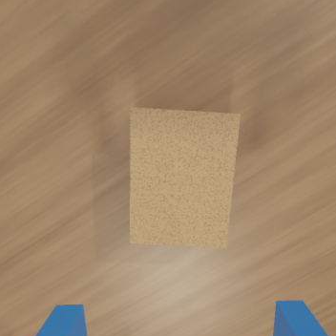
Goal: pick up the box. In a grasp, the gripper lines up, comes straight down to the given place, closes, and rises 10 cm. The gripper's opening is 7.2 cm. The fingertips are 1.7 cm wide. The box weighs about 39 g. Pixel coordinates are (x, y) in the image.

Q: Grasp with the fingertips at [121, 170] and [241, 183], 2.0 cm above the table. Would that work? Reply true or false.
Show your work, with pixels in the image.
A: Way in: clear.
The fingers overlap it by 1.9 cm from their tips.
Width at the pads: 5.6 cm
Once gripped, the pads press on it head-on.
Weight: about 39 g
Center of mass: [181, 176], 0.0 cm horizontally from the middle of where it's gripped
The pads can hold that.
Answer: true
